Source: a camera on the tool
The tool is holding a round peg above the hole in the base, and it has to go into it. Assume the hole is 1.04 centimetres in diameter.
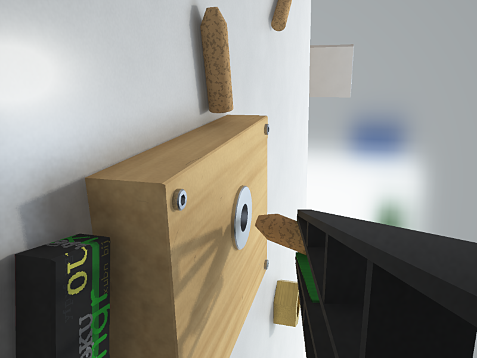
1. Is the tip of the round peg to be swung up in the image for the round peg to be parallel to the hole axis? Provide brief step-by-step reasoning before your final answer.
Tip at (256, 220)
10 mm back along its center line: (283, 230)
If it were straight, that would be at (284, 223)
The difference has a component of 7.8 px down in the image
At about 2.85 px/mm, that's 7.8 / 2.85 = 2.7 mm
Its rear end leans asin(2.7 / 10) = 16° that way, so its tip points up in the image
So: no
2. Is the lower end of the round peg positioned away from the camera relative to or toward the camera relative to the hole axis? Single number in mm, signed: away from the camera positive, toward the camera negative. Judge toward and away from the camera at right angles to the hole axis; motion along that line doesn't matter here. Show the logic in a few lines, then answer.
Tip at (256, 220), hole at (244, 217)
Gap along the axis ≈ 5.3 mm
Pushed straight in, it lands at (242, 219)
Its miss has a component of 1.5 px toward the camera
Scale that way ≈ 0.68 px/mm
Offset = 1.5 / 0.68 = 2.2 mm
So: -2.2
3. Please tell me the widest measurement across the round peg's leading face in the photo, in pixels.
11 px
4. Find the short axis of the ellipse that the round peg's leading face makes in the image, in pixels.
1 px
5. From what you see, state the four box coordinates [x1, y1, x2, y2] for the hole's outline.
[240, 203, 247, 231]
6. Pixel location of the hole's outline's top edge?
(245, 203)
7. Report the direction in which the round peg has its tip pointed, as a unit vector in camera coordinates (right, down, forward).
[-0.92, -0.35, 0.17]
